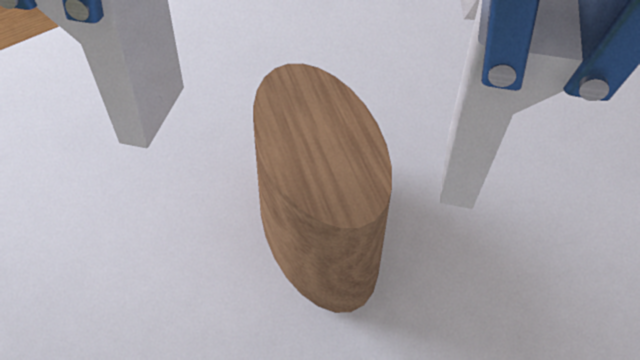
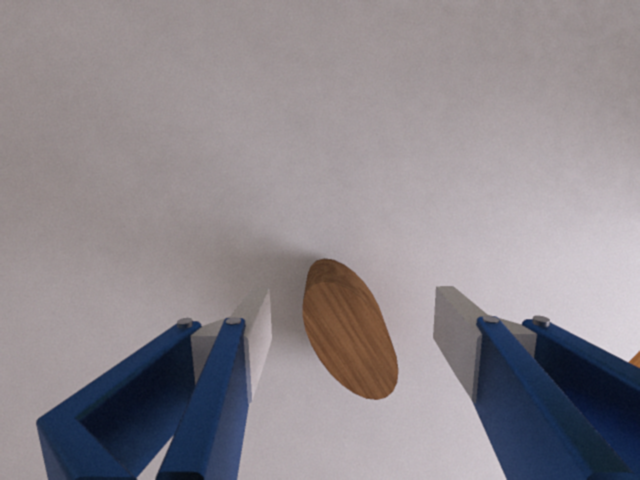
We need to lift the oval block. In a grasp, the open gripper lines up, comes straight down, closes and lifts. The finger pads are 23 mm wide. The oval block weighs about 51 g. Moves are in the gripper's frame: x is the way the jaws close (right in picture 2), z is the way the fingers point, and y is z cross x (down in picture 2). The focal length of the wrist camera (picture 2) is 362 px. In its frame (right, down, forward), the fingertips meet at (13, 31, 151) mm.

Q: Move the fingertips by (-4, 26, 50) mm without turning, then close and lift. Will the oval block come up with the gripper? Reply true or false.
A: true

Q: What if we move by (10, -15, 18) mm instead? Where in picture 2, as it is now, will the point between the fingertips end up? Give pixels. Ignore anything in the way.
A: (372, 266)

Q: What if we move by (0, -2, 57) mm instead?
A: (345, 268)

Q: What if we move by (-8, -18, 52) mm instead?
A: (331, 243)

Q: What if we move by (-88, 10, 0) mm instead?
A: (145, 336)
